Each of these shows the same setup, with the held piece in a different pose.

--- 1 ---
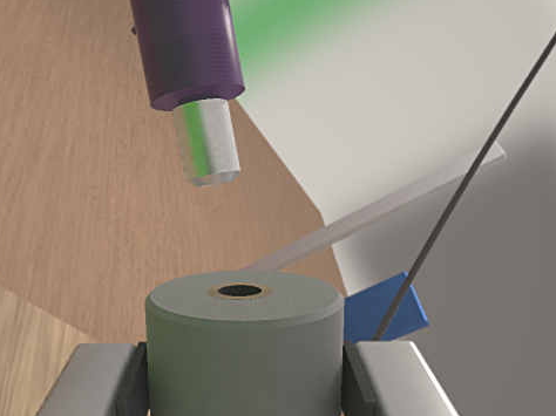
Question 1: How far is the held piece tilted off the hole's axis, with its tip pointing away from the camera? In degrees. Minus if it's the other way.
-7
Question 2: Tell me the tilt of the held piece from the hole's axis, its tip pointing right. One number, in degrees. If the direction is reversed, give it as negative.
10
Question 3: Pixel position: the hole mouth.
(239, 290)
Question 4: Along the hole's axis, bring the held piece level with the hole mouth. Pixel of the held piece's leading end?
(217, 324)

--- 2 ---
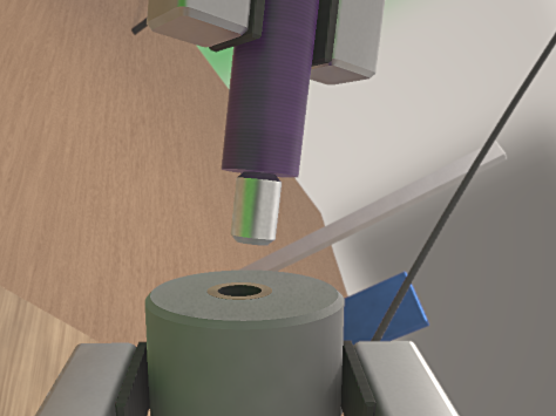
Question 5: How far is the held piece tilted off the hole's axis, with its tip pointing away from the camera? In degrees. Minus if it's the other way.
-5
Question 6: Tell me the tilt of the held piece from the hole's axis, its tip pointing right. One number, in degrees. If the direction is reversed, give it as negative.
-7
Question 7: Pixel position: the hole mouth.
(239, 290)
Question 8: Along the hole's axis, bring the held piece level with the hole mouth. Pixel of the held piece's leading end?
(252, 296)

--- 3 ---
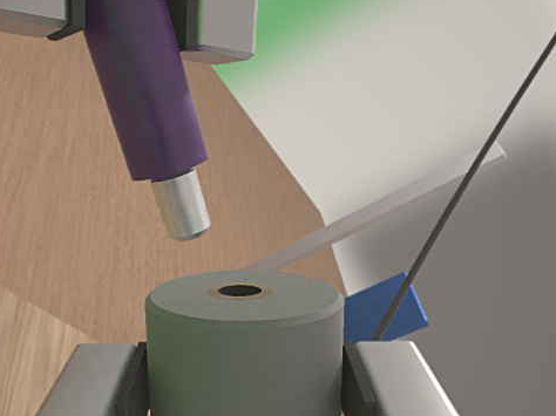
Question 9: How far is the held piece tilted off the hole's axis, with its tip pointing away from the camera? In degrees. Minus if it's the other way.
8
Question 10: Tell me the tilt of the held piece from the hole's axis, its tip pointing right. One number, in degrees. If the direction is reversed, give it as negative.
14
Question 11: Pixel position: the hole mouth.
(239, 290)
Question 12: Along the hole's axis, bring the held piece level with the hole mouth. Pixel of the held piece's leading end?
(192, 296)

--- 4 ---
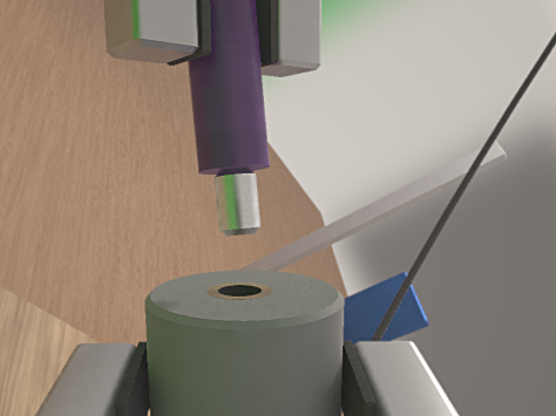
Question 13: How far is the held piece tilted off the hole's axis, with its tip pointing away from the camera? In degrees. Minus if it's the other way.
-8
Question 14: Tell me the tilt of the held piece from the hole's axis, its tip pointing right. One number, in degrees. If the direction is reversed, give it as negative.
5
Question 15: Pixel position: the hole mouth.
(239, 290)
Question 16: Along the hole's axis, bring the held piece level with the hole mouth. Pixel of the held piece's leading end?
(240, 285)

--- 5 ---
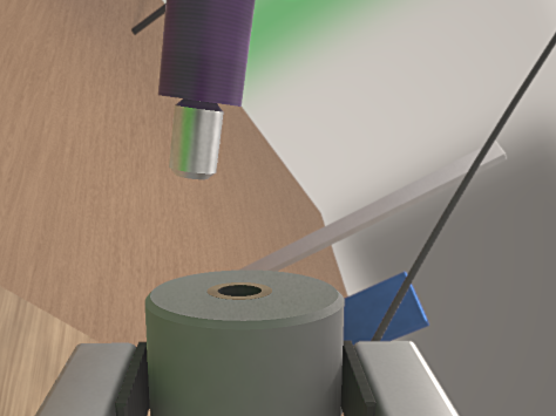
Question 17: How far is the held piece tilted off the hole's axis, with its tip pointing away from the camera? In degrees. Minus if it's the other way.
5
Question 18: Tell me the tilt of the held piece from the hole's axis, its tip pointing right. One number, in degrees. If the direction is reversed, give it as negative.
-8
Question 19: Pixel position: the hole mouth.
(239, 290)
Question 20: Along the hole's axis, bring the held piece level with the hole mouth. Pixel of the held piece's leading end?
(195, 300)
